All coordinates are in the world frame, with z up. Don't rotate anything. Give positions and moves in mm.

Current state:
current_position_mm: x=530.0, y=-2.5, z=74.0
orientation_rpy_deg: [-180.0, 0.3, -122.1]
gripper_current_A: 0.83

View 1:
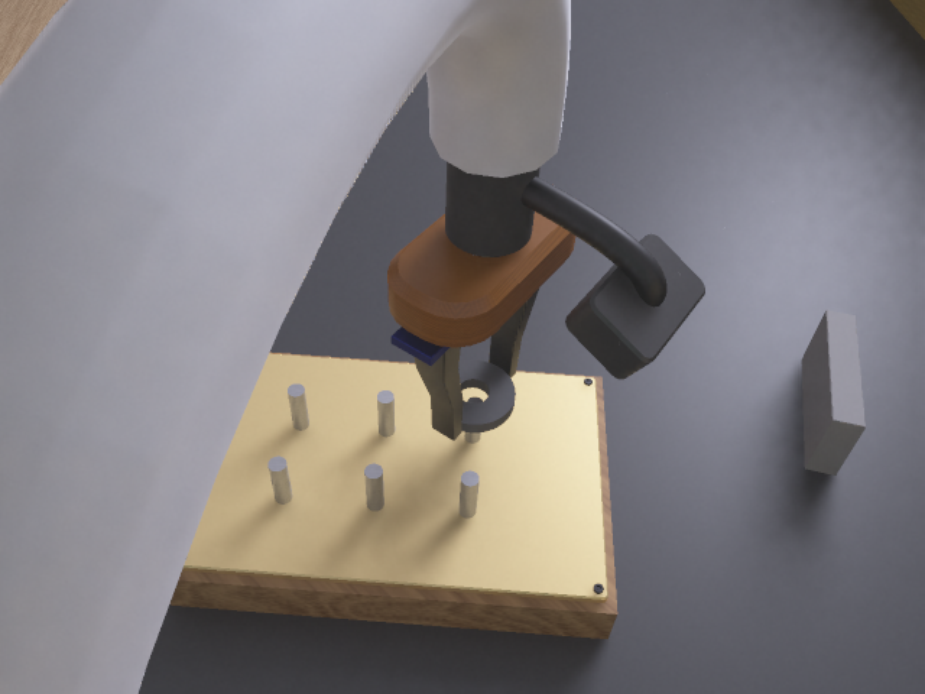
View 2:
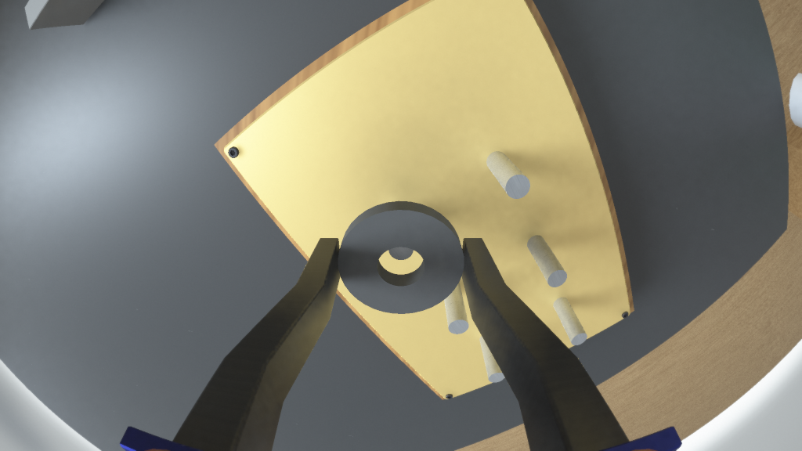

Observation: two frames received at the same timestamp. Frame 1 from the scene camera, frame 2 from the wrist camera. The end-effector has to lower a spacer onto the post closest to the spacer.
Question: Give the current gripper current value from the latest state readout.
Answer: 0.83 A

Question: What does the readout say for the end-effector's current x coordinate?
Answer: 530.0
